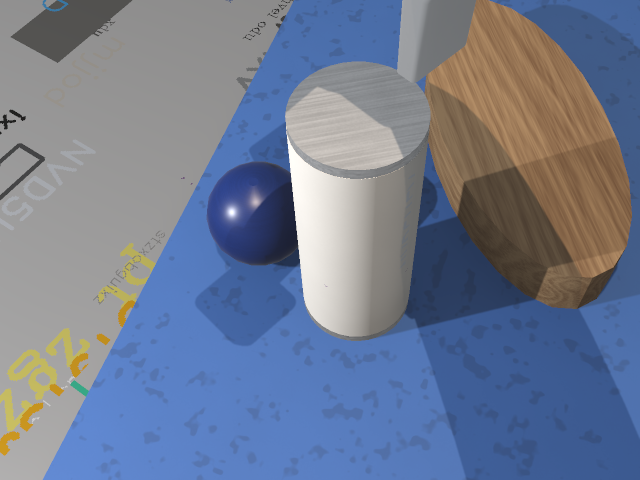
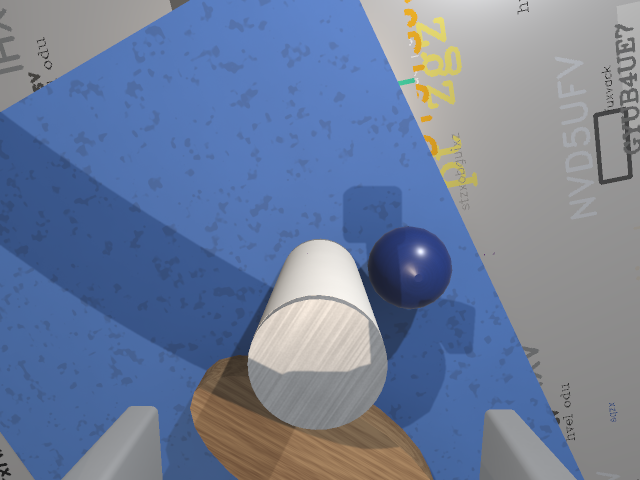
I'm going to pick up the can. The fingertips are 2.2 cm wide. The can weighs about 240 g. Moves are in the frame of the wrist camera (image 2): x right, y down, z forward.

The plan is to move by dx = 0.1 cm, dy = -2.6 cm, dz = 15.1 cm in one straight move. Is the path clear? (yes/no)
no

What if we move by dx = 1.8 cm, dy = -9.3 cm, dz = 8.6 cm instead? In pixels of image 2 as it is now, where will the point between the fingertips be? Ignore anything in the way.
(361, 137)

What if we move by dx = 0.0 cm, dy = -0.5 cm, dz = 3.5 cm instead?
(320, 378)

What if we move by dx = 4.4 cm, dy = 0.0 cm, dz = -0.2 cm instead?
(519, 456)
